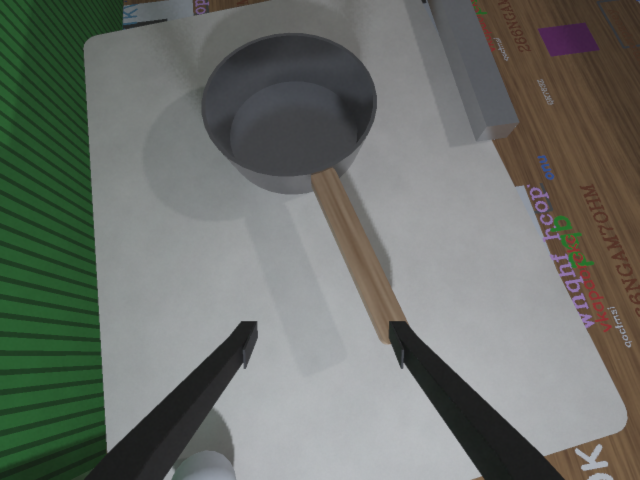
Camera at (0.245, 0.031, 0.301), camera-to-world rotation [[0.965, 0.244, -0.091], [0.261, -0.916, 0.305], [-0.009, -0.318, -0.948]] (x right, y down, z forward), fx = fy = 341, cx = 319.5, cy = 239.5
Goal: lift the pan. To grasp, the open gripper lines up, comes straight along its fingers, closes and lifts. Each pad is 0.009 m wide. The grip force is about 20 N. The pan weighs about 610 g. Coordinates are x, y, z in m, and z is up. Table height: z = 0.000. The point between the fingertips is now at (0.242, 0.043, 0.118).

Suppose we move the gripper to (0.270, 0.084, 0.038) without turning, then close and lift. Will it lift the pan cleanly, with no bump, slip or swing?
No
